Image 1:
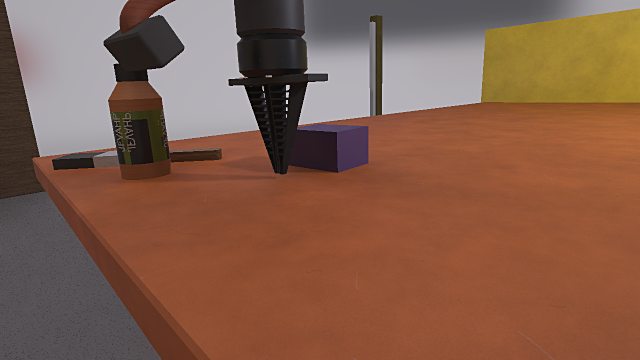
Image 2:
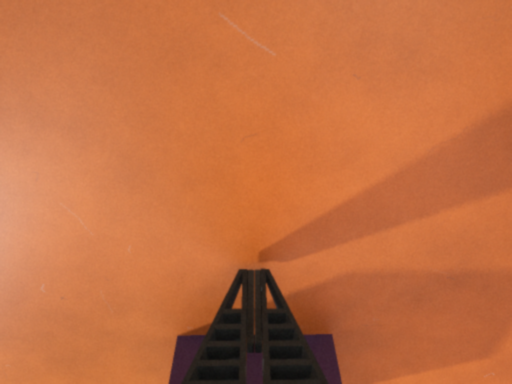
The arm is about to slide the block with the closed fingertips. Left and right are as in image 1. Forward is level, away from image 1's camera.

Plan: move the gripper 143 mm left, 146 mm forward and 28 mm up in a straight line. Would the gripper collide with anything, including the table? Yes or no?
No
